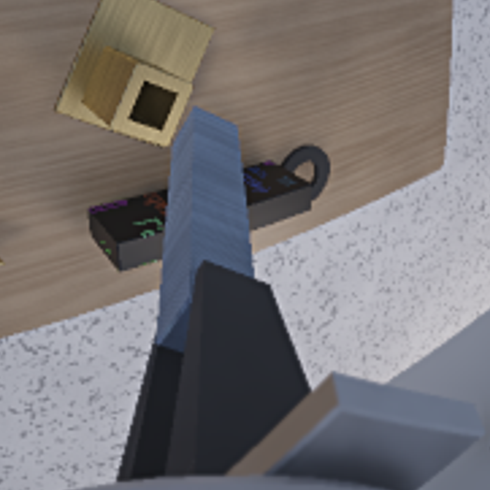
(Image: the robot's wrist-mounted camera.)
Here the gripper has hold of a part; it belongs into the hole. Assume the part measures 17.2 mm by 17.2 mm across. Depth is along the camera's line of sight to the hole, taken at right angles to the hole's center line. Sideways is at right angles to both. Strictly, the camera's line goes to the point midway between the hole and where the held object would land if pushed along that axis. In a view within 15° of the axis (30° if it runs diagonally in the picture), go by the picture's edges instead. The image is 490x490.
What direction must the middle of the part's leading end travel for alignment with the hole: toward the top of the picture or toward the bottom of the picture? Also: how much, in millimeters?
down, 1.7 mm
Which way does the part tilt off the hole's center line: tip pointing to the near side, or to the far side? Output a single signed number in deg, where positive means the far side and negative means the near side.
20
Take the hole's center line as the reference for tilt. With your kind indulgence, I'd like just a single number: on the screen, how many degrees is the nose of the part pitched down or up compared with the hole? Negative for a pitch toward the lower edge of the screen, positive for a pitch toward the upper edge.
+23°
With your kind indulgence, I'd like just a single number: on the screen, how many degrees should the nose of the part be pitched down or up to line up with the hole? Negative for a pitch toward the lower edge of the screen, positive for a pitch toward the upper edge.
-23°
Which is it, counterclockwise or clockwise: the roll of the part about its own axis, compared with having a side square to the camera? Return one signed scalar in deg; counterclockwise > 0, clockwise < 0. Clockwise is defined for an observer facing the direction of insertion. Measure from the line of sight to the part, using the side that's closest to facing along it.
-28
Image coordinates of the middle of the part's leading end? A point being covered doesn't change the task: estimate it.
(204, 133)
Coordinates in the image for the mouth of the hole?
(153, 106)
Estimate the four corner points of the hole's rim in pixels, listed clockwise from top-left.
(144, 80), (178, 93), (162, 131), (127, 119)
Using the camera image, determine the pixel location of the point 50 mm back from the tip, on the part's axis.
(205, 211)
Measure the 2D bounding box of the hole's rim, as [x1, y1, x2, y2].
[127, 80, 178, 131]
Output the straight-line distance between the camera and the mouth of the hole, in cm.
25.6 cm
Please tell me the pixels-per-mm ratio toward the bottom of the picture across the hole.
2.4
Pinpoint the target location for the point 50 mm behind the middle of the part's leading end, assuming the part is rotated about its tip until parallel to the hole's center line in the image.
(289, 184)
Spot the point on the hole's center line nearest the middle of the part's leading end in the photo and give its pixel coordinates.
(200, 136)
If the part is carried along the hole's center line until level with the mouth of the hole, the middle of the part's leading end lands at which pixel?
(157, 104)
